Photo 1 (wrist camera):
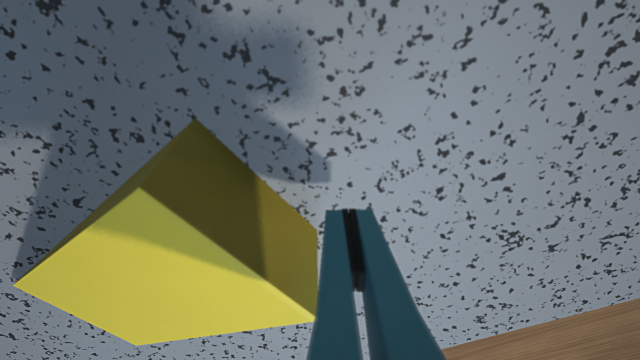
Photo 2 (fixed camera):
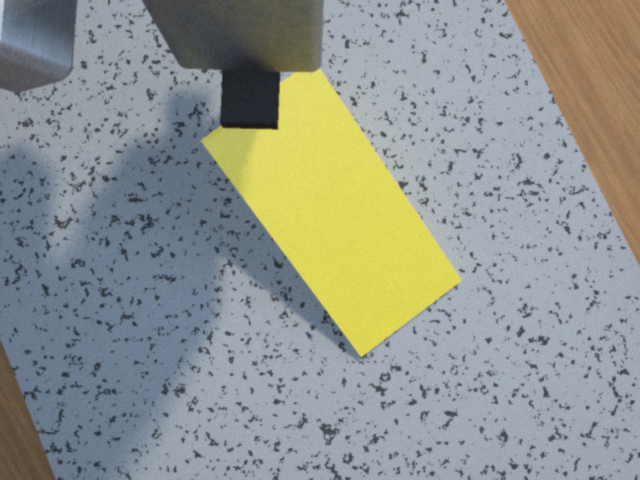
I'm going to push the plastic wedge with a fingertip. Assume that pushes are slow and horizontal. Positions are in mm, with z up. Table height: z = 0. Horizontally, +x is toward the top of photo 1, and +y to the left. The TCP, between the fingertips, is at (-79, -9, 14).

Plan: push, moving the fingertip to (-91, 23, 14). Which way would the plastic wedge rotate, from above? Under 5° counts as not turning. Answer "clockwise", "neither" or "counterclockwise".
neither
